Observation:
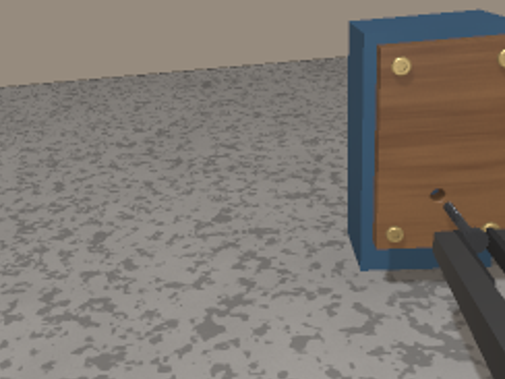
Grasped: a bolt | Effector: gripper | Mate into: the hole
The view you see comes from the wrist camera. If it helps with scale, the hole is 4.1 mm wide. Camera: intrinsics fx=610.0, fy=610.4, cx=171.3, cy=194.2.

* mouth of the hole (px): (438, 195)
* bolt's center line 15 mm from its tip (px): (463, 227)
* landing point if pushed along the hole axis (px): (446, 203)
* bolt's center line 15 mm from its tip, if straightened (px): (463, 227)
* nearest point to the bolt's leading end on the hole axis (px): (440, 198)
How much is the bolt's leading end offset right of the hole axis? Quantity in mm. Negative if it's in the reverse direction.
2.8
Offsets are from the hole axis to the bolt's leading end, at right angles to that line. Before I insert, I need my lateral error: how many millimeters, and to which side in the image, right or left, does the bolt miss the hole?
2.8 mm, right
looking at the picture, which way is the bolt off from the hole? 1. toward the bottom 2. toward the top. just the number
1
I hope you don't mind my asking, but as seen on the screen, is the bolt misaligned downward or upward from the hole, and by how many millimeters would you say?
Downward, 2.6 mm
